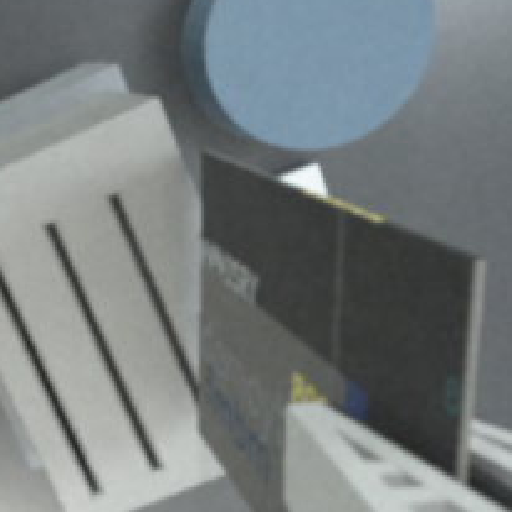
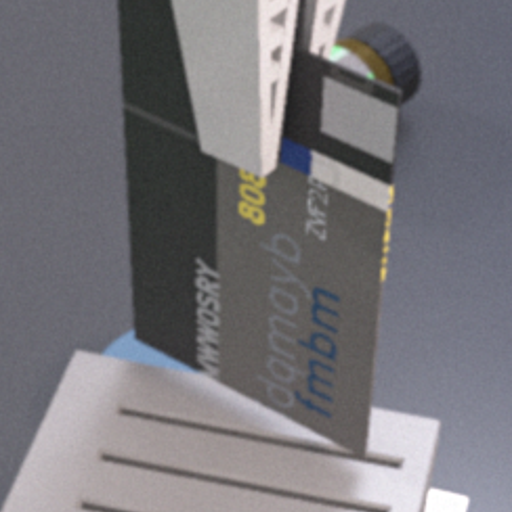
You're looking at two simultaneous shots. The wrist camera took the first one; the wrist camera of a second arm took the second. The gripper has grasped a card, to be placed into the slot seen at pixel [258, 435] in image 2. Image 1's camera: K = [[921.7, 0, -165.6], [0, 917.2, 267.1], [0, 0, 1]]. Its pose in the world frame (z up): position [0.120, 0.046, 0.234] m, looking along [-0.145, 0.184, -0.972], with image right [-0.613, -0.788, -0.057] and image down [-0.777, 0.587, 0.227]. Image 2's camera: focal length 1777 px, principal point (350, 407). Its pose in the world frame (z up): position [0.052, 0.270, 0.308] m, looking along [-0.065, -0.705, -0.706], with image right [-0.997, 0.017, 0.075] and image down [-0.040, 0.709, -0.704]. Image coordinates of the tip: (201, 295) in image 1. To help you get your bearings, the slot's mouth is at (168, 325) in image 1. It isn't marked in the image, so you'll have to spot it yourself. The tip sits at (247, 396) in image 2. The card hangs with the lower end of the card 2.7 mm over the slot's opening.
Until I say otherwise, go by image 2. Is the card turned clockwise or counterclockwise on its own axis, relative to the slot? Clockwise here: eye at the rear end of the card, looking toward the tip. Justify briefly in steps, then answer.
Across its tip, its midline runs from (141, 341) to (359, 454)
Matched to the slot, that would run from (119, 372) to (377, 421)
So it's rolled about 21° clockwise
Answer: clockwise

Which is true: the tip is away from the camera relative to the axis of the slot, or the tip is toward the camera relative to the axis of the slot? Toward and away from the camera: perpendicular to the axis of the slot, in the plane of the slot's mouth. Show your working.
Image 2: tip at (247, 396), slot at (258, 435)
Image 1: tip at (201, 295), slot at (168, 325)
Let g be the gap along the axis, d the offset away from image 2's camera, and s the offset to the right in image 2
s ≈ -2.5 mm
In image 2 it looks 7.4 mm out along the axis: 0.69 g + 0.72 d = 7.4
In image 1 it looks -8.1 mm across the axis (down is positive): -0.99 d + 0.17 s = -8.1
Solving: g = 2.6 mm, d = 7.8 mm
Answer: away

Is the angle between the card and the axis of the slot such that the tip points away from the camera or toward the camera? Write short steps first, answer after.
If it were straight, the card would be seen about 45° from end-on
It's seen about 43° from end-on
Its rear end leans 45 - 43 = 2° toward the camera, so its tip points away from the camera
Answer: away

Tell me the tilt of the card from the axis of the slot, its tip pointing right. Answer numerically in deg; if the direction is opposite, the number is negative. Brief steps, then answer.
Tip at (247, 396)
50 mm back along its center line: (251, 200)
If it were straight, that would be at (257, 192)
The difference has a component of 5.6 px left
At about 5.8 px/mm, that's 5.6 / 5.8 = 1.0 mm
Its rear end leans asin(1.0 / 50) = 1° that way, so its tip points right
Answer: 1

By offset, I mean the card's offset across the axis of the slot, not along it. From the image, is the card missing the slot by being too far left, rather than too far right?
Yes

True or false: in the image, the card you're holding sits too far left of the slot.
True
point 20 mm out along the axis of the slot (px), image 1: (203, 359)
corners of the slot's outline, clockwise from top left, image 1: (110, 200), (120, 196), (223, 443), (214, 447)
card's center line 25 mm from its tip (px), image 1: (246, 337)
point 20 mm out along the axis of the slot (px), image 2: (263, 360)
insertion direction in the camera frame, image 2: [-0.07, 0.70, 0.71]
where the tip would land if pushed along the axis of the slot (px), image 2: (247, 406)
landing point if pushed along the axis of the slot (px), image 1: (197, 291)
